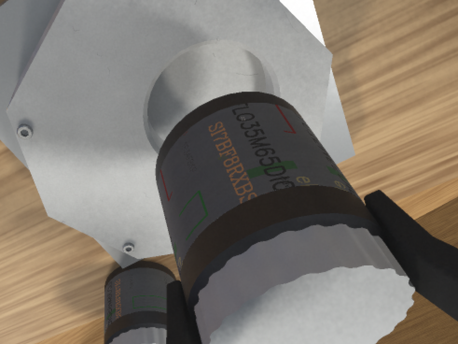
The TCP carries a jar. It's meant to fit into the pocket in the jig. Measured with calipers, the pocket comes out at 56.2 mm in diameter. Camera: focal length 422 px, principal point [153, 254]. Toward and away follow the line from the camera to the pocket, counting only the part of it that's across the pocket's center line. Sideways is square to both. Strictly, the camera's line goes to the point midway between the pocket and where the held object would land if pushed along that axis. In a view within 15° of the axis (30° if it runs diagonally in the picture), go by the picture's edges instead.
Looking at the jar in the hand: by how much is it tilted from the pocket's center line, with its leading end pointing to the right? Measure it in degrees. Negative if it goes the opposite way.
-1
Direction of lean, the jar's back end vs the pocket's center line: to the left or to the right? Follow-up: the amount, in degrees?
1° right
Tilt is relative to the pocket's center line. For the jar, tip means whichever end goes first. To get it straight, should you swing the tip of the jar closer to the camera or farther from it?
farther
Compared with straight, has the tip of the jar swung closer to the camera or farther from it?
closer
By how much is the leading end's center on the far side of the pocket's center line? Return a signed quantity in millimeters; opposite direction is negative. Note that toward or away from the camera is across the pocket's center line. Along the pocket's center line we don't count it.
-3.7
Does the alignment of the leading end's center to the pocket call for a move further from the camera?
yes
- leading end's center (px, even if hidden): [229, 161]
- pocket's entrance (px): [211, 113]
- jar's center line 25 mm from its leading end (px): [251, 208]
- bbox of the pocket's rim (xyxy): [148, 45, 275, 169]
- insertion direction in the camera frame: [-0.08, -0.68, 0.73]
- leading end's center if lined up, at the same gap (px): [233, 168]
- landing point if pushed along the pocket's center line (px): [207, 106]
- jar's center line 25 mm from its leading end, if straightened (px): [246, 203]
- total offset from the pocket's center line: 3.7 mm
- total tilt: 7°
